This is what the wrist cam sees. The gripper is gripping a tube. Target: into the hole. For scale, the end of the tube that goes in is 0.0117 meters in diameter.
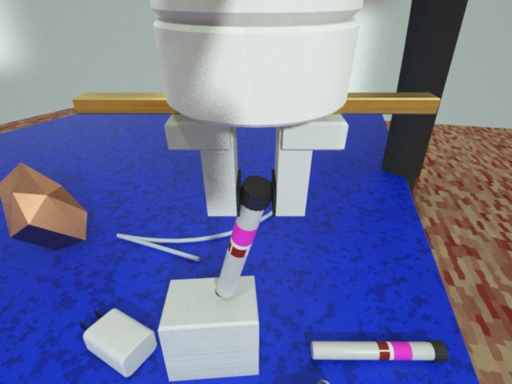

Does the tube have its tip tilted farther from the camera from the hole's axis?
yes

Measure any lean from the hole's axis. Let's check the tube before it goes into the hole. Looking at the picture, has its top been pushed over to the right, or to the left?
Right

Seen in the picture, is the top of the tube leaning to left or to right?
right

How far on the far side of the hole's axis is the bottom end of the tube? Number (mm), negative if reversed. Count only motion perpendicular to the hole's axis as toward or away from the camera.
-8.7

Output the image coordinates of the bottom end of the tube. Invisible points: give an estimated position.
(225, 290)

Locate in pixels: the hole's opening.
(224, 289)

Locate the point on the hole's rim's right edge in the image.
(234, 288)

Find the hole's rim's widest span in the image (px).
20

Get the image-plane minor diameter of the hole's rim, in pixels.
15

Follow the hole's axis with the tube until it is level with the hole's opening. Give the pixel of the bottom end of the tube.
(225, 299)

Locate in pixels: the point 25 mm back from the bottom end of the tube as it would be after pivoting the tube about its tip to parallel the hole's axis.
(223, 260)

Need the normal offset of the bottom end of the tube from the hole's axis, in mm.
8.7
